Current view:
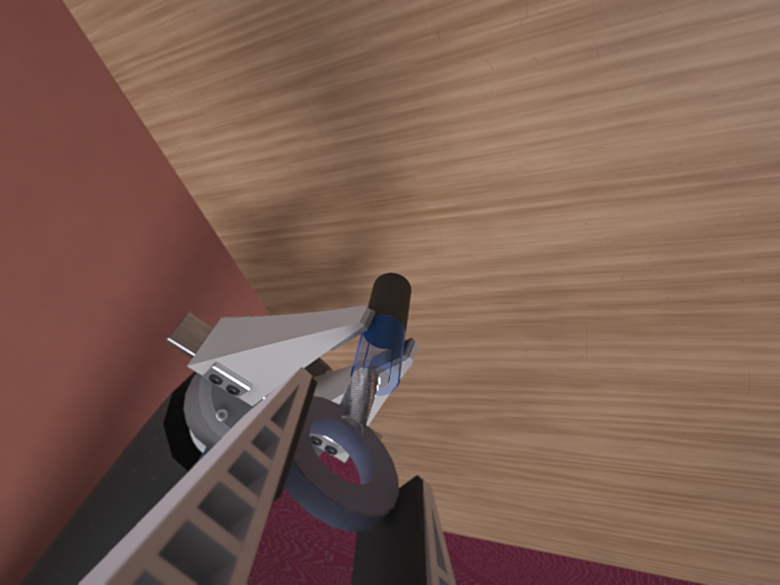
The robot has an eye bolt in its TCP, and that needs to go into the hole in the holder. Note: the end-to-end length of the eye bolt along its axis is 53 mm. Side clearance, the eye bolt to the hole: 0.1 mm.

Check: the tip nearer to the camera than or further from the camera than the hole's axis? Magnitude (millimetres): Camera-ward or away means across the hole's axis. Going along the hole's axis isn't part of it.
0 mm

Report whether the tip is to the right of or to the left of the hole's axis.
Left

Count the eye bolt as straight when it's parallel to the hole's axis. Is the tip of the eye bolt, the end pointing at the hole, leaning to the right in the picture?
Yes

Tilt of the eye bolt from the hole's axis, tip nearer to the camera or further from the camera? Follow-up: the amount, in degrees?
17° further

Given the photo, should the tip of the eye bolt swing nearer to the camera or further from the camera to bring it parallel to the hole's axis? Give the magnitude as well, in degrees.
17° nearer

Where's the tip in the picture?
[366, 379]

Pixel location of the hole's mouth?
[375, 377]

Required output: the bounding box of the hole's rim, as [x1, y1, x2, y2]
[360, 366, 389, 388]

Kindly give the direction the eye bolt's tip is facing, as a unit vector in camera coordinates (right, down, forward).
[0.11, -0.24, 0.96]

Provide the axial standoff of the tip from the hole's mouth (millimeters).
2

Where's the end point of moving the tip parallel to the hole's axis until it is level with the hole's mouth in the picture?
[367, 374]
